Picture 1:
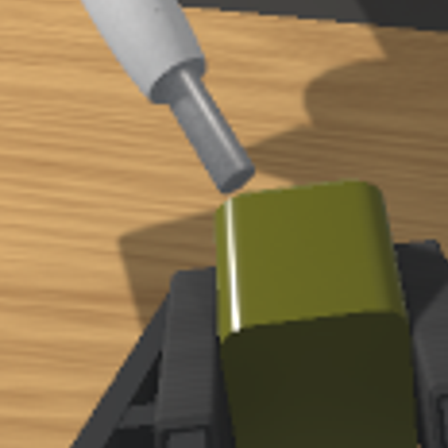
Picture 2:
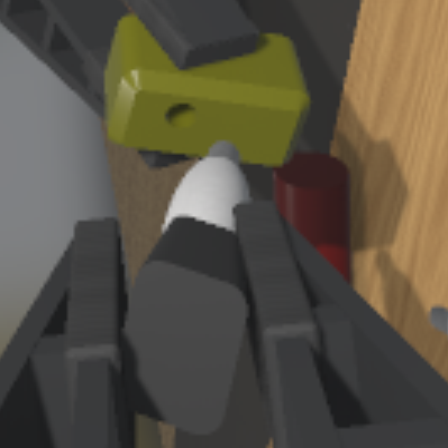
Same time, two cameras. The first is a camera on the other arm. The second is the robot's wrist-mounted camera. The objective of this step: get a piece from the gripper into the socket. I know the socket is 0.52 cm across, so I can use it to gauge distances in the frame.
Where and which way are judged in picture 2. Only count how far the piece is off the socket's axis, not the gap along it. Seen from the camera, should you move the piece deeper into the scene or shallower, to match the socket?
Deeper
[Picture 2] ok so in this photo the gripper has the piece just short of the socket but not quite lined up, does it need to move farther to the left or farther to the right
farther to the left
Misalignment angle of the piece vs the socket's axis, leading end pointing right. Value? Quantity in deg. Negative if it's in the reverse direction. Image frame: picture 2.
8
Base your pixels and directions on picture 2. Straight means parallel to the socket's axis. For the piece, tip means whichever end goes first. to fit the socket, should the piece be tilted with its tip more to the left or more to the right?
left
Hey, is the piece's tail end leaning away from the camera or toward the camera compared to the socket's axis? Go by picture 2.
Toward
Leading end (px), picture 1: (238, 181)
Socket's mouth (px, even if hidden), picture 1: (284, 245)
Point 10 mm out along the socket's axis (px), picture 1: (276, 167)
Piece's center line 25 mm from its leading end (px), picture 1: (136, 12)
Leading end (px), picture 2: (224, 157)
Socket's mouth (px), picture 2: (181, 115)
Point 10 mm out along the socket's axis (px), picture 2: (188, 163)
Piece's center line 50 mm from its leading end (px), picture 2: (190, 296)
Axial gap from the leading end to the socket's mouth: 12.4 mm
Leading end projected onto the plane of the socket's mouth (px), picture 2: (213, 97)
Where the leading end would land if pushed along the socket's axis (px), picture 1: (244, 278)
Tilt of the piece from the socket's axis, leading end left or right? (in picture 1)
Right
